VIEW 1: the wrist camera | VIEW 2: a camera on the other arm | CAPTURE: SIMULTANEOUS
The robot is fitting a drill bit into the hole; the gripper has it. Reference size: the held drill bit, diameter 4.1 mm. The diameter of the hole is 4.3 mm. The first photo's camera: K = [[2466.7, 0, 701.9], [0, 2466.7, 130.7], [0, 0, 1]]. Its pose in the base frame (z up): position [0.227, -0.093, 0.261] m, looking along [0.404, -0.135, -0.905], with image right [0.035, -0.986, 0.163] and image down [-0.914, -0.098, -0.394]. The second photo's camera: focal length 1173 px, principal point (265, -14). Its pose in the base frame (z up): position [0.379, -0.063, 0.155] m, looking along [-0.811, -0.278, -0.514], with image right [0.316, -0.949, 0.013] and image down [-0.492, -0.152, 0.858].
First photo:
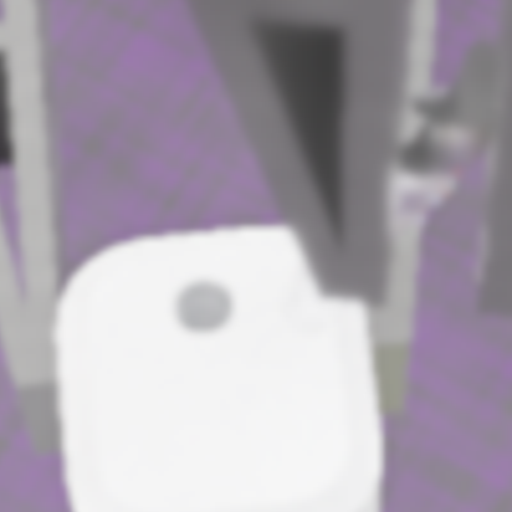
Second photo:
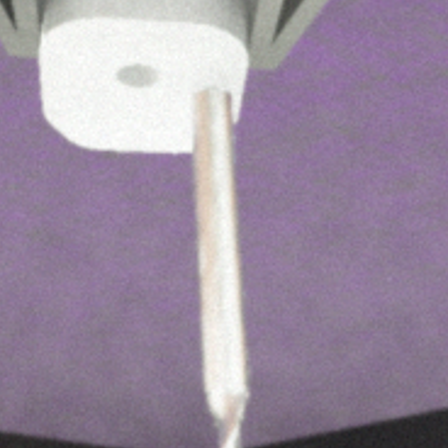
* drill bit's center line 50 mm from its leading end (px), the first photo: (437, 138)
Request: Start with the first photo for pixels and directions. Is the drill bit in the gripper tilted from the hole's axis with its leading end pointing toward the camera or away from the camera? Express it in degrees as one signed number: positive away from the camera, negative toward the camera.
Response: 16.6
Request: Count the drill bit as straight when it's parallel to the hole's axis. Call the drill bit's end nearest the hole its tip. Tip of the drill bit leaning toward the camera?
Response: No
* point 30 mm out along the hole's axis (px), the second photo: (119, 398)
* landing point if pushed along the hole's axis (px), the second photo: (210, 85)
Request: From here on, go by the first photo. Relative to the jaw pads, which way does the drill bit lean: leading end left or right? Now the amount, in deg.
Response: left, 8.7°
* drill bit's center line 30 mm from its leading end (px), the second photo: (229, 427)
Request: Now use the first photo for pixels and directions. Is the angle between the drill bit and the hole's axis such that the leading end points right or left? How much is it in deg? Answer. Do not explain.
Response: left, 6.0°
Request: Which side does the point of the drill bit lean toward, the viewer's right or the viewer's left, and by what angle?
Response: The viewer's left, 6.0°
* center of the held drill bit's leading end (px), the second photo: (210, 91)
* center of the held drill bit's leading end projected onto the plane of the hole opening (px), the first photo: (310, 308)
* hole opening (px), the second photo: (138, 76)
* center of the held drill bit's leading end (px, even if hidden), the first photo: (310, 304)
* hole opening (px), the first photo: (203, 306)
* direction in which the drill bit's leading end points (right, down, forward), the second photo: [-0.07, -0.94, 0.34]
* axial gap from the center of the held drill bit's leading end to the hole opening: 1 mm
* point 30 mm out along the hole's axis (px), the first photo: (181, 74)
